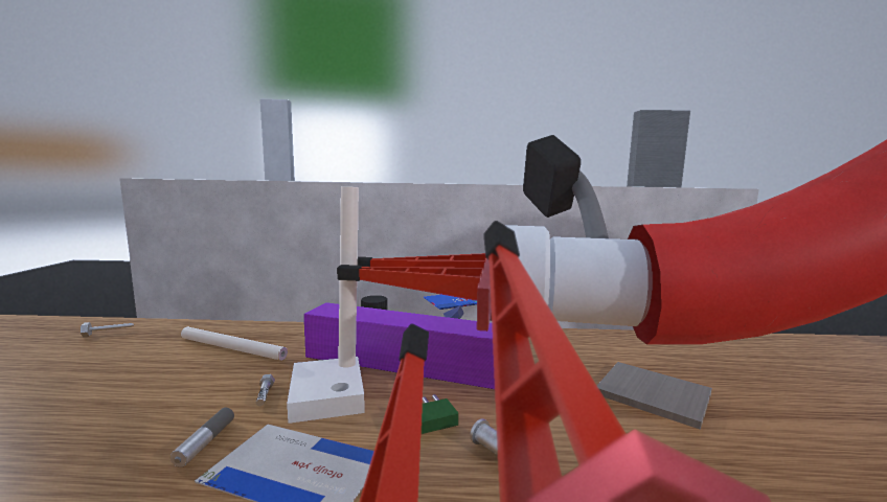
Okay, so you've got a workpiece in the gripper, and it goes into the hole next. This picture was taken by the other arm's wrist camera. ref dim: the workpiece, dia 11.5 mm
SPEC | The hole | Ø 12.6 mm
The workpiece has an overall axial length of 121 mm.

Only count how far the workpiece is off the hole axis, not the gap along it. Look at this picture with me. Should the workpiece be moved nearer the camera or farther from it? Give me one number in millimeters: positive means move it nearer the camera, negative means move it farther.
-5.6 mm
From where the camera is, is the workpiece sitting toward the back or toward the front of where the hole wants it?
front
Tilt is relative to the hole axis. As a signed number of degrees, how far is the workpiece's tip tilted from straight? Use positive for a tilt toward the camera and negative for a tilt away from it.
+4°
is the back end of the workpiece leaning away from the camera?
yes
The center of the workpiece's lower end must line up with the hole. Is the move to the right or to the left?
Left
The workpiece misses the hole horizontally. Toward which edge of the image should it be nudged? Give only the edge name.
left
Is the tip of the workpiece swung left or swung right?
It's swung left.
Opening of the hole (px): (340, 387)
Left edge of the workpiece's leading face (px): (338, 364)
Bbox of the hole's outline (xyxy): [331, 382, 349, 391]
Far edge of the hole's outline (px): (340, 382)
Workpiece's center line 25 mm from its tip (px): (347, 328)
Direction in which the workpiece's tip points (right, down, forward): [-0.04, 0.99, 0.10]
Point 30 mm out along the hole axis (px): (338, 347)
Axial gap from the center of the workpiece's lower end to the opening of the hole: 19.3 mm
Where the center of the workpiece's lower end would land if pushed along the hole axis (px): (347, 390)
